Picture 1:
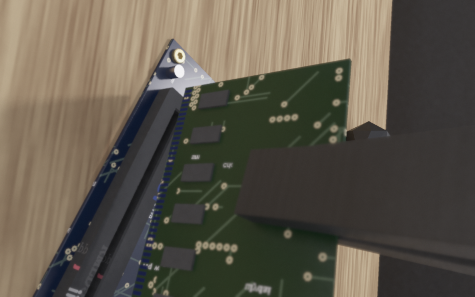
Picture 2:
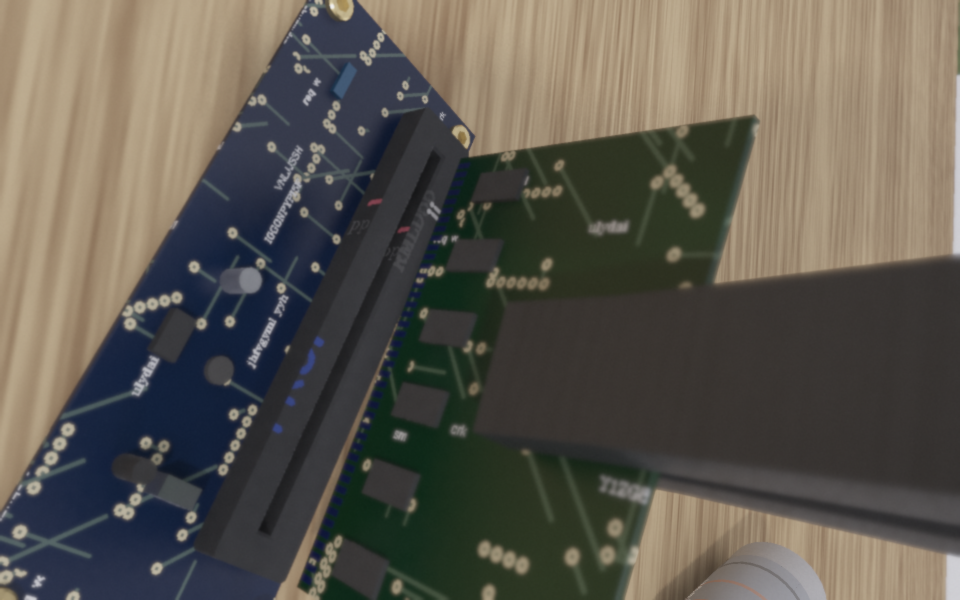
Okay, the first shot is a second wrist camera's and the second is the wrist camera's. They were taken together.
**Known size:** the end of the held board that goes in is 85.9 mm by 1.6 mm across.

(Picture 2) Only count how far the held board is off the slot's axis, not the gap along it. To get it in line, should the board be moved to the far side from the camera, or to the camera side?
To the far side from the camera, 3.3 mm.
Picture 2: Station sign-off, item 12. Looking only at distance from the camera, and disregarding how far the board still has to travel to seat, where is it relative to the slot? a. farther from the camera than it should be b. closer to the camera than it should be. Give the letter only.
b
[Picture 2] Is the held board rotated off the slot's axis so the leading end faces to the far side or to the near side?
Far side
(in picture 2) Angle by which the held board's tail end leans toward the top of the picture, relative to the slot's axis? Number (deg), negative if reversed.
-3.4
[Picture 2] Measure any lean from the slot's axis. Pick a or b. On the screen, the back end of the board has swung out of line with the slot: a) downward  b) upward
a
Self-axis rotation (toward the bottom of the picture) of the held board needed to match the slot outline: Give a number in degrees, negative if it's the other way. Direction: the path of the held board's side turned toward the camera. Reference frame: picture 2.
-7.7
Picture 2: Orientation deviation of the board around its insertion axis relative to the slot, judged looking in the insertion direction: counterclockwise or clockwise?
counterclockwise
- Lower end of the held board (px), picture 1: (159, 193)
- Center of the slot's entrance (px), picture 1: (131, 210)
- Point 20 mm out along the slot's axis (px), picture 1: (166, 216)
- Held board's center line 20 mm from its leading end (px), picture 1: (204, 194)
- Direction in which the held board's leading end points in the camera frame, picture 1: [-0.84, 0.06, 0.54]
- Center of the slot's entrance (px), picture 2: (362, 322)
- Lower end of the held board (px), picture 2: (387, 359)
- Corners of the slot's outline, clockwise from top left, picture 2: (433, 150), (442, 159), (274, 533), (261, 527)
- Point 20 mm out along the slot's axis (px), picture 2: (433, 324)
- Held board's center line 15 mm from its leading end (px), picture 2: (435, 367)
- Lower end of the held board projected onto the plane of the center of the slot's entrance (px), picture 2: (347, 356)
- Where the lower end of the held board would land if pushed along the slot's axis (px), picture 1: (140, 191)
